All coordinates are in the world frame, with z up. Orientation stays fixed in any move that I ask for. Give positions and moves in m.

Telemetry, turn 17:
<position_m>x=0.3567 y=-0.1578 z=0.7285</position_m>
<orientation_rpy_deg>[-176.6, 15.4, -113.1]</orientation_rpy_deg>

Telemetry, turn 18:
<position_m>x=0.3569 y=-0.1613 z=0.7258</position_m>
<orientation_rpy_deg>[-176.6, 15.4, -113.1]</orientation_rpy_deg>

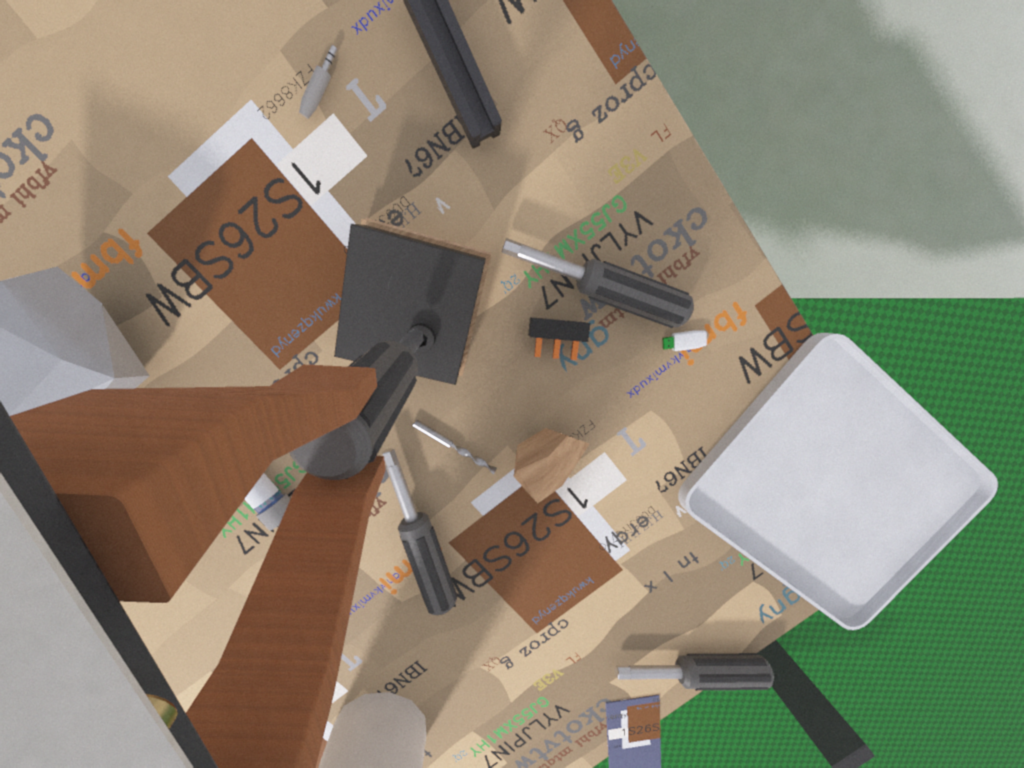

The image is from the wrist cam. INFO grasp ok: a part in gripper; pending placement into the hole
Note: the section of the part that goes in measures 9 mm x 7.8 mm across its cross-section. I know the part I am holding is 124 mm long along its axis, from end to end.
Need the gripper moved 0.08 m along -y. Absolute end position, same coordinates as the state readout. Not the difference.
x=0.3569 y=-0.2413 z=0.7258
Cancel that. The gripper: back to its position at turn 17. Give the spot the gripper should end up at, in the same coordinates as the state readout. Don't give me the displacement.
x=0.3567 y=-0.1578 z=0.7285
